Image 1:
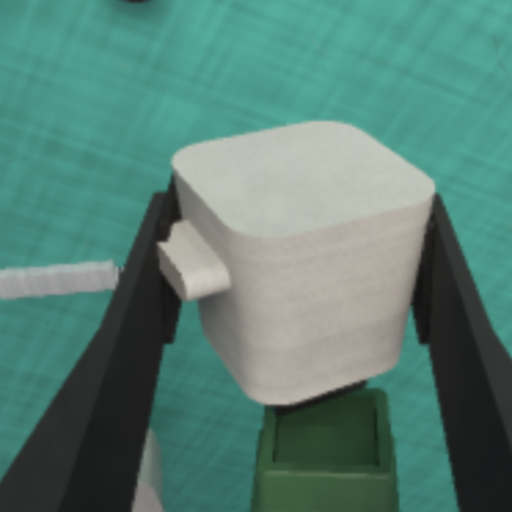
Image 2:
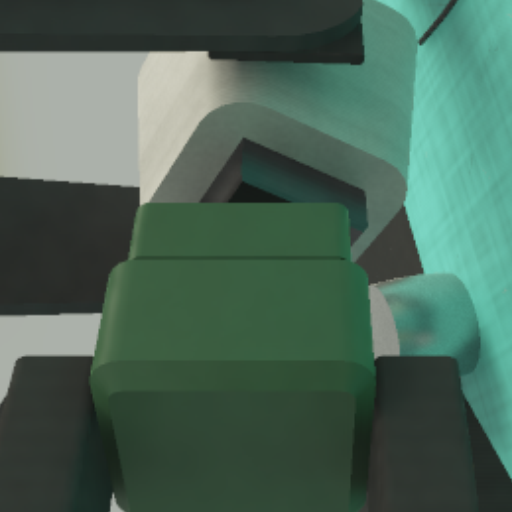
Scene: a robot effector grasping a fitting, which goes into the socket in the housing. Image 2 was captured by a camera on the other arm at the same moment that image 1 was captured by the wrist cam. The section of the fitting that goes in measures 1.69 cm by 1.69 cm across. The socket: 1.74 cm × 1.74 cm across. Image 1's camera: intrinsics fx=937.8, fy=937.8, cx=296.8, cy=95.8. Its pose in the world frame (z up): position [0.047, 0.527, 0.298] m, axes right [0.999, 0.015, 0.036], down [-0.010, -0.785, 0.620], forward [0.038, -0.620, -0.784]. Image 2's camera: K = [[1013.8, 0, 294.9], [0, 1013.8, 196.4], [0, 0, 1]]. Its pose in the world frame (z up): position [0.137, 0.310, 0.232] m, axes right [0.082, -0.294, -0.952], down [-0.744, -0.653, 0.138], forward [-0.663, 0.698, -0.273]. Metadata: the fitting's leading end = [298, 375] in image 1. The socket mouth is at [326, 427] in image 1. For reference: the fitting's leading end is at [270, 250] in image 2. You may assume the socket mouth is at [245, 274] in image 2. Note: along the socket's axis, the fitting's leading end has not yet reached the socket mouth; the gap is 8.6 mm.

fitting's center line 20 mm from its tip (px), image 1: [299, 273]
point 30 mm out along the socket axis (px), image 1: [329, 275]
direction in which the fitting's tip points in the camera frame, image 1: [0.00, 0.93, 0.36]
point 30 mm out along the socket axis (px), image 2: [254, 109]
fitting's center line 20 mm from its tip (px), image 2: [273, 145]
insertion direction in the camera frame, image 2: [0.00, 0.66, -0.75]
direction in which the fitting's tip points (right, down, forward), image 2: [0.00, 0.66, -0.75]
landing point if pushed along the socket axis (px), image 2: [269, 304]
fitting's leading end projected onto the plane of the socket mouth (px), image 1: [298, 416]
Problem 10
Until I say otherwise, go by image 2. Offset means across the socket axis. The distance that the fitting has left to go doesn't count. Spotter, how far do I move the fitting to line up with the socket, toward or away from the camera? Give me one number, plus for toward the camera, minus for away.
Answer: +4.7 mm
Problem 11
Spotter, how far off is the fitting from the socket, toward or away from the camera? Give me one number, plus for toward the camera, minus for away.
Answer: -4.7 mm
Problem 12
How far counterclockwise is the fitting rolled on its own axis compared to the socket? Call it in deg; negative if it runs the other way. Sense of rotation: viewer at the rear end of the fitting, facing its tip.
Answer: 30
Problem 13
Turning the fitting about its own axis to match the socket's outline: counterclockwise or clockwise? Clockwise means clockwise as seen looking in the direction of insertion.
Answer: clockwise
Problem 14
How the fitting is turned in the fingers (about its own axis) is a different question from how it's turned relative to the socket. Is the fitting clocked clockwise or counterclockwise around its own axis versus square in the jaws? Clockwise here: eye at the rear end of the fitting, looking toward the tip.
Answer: counterclockwise
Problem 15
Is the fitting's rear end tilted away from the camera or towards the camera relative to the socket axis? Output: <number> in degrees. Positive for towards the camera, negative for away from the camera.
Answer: 0
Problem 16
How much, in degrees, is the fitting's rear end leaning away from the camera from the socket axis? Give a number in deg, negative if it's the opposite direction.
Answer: 0
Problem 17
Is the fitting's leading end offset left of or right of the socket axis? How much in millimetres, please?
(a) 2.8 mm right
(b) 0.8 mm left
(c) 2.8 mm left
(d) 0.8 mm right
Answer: a
